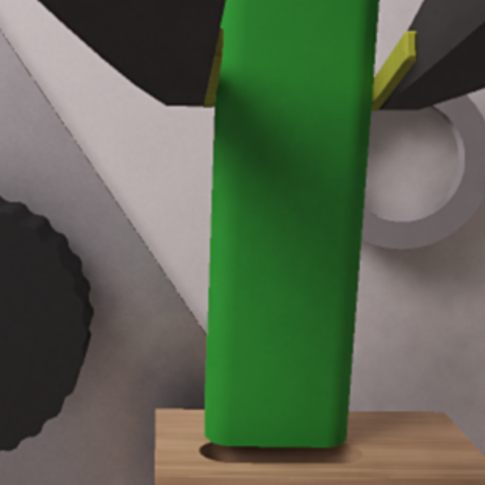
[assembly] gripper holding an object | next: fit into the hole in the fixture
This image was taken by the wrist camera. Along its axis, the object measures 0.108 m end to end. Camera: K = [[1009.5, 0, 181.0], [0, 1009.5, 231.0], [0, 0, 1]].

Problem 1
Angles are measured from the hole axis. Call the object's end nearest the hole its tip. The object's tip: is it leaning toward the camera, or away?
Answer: away
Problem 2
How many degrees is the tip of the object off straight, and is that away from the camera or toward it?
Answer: 9°, away from the camera
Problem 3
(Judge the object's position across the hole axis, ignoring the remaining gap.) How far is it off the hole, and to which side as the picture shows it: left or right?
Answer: 1.0 mm to the left
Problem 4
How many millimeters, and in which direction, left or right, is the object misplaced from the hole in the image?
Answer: 1.0 mm, left
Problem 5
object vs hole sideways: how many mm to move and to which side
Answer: 1.0 mm, right
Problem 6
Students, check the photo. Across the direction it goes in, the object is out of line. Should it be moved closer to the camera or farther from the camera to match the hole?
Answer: Closer
